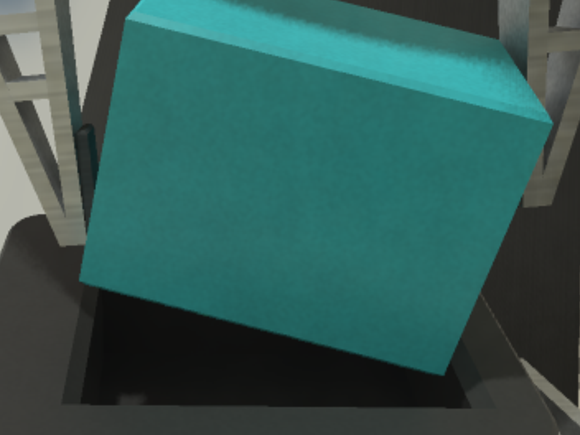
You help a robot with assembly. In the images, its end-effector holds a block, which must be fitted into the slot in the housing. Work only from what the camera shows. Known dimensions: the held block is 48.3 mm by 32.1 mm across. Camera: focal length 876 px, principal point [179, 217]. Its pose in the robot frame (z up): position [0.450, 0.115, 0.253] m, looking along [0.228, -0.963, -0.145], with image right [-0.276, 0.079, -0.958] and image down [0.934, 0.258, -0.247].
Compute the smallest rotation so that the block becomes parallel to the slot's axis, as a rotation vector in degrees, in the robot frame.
[3, 11, 2]

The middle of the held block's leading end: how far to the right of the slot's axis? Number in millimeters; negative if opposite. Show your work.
Leading end at [265, 271], slot at [265, 322]
Gap along the axis ≈ 5.4 mm
Pushed straight in, it lands at [263, 302]
Its miss has a component of 3.2 px to the left
Scale that way ≈ 6.91 px/mm
Offset = 3.2 / 6.91 = 0.5 mm
=> -0.5

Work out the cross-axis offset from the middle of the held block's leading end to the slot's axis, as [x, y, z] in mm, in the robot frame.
[1.2, 5.1, 0.3]

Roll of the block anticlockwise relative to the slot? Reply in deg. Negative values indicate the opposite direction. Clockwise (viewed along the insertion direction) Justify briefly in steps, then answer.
Across its leading end, its midline runs from [111, 231] to [423, 311]
Matched to the slot, that would run from [107, 243] to [419, 298]
So it's rolled about 8° clockwise
=> -8

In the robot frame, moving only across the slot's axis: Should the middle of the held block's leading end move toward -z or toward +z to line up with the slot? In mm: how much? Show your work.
Move to the right ≈ 0.5 mm, along [-0.24, 0.19, -0.95]
Move away from the viewer ≈ -5.2 mm, along [-0.24, -0.96, -0.13]
z: 0.5 × -0.95 + -5.2 × -0.13 = 0.2 mm
=> 0.2 mm +z

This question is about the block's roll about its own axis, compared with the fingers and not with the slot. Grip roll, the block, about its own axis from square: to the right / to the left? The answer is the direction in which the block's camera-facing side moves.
Left

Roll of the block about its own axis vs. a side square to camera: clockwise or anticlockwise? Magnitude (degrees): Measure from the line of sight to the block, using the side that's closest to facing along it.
5 degrees anticlockwise

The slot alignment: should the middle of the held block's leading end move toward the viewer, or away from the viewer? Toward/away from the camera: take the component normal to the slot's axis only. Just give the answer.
Toward

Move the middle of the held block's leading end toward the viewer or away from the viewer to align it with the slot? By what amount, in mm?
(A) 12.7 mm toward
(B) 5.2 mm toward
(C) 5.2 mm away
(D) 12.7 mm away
B

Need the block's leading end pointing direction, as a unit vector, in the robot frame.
[0.97, -0.24, -0.09]

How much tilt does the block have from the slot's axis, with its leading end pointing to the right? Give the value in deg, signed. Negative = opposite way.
-11

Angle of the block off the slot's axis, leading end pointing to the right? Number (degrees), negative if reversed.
-11

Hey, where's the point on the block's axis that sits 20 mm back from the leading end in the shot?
[302, 147]

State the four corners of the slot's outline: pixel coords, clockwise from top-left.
[101, 262], [412, 265], [475, 398], [78, 394]

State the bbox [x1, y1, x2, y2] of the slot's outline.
[78, 262, 475, 398]

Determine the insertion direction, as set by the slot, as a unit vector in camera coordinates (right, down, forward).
[-0.01, 0.89, 0.45]

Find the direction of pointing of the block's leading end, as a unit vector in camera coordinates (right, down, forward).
[-0.20, 0.86, 0.46]

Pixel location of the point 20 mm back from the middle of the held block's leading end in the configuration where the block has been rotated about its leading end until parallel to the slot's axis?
[273, 143]

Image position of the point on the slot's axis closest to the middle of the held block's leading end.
[267, 290]
